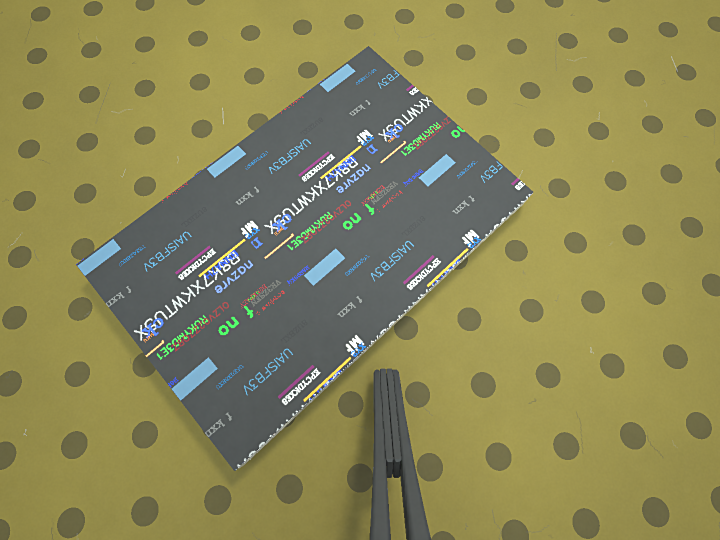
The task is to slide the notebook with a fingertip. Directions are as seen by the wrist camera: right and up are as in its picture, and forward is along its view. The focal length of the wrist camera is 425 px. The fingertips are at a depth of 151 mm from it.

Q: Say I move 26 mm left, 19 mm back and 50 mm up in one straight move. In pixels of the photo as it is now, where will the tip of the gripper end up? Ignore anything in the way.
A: (305, 231)

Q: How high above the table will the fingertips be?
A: 37 mm

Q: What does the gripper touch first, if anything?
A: The notebook

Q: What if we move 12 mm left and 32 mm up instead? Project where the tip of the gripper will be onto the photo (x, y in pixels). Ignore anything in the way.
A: (351, 286)

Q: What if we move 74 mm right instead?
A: (595, 376)

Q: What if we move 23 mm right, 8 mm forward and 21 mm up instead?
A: (445, 315)

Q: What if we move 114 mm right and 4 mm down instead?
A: (705, 388)
